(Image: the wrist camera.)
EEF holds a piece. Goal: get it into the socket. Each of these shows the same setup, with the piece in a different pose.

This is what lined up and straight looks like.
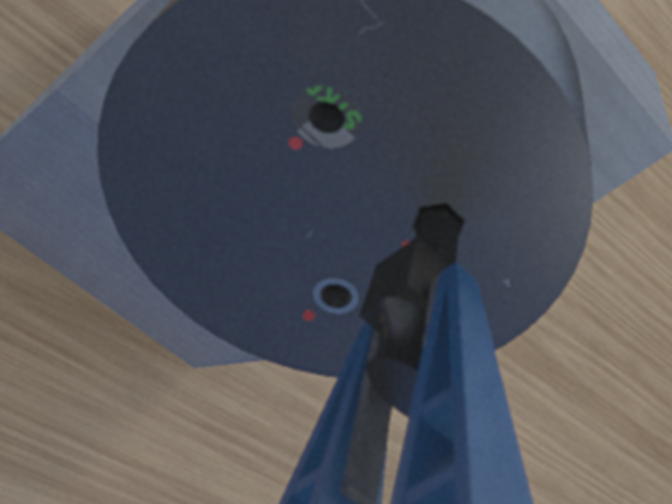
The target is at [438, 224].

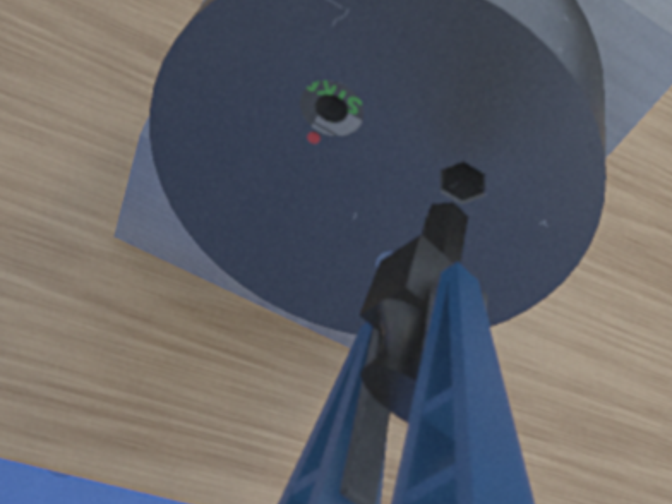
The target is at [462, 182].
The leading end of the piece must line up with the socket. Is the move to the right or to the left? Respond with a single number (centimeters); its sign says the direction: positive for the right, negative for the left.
0.15
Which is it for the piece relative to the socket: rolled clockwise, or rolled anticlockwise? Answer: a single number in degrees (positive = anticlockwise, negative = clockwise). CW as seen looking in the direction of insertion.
-17
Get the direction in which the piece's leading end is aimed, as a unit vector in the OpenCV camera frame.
[0.05, -0.64, 0.77]
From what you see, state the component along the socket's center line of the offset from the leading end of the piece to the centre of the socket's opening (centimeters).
1.14

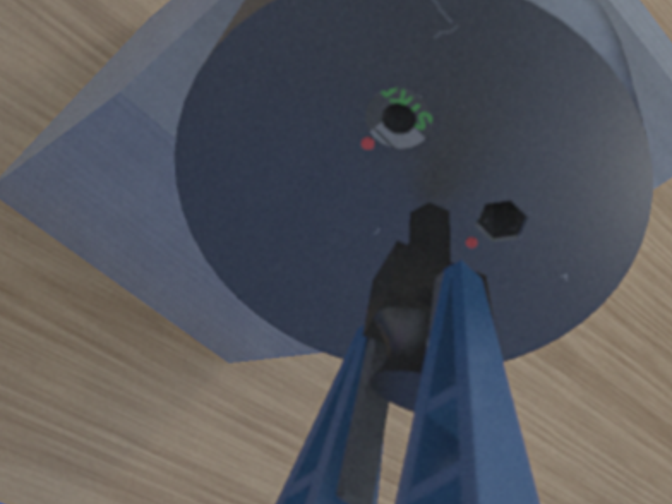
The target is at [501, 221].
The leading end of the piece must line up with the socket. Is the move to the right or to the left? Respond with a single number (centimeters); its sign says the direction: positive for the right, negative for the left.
1.21
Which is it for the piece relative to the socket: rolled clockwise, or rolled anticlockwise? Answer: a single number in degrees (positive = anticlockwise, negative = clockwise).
21
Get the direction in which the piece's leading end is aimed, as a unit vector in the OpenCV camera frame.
[-0.09, -0.61, 0.79]
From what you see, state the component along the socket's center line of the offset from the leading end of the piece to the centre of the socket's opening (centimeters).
0.46

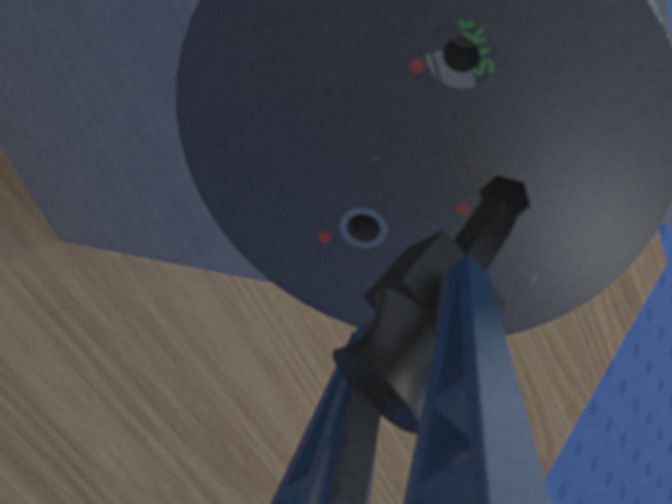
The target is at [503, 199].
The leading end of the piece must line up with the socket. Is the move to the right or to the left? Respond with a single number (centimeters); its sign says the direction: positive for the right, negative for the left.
0.09
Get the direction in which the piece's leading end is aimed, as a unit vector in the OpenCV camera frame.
[0.37, -0.61, 0.70]
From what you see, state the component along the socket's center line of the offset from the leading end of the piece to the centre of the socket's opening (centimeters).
0.28

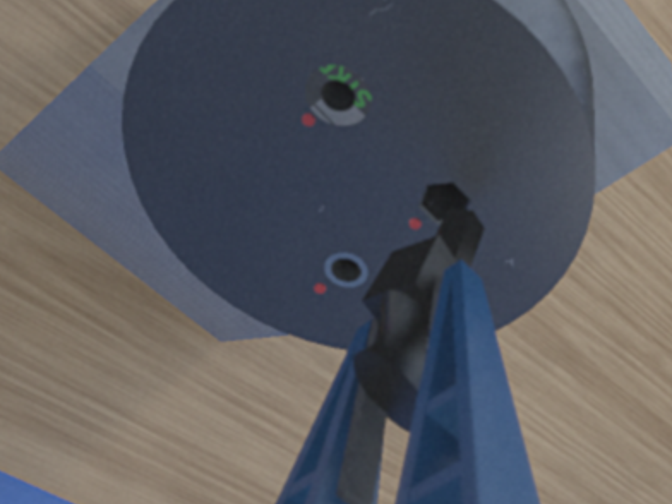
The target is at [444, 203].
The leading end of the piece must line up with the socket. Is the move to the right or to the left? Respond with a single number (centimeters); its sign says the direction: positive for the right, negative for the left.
-0.38
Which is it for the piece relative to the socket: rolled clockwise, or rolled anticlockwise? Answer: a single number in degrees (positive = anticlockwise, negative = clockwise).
-10
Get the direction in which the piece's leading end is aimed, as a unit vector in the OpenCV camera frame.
[0.16, -0.59, 0.79]
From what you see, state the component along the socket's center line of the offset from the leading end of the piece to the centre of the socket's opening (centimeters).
0.69
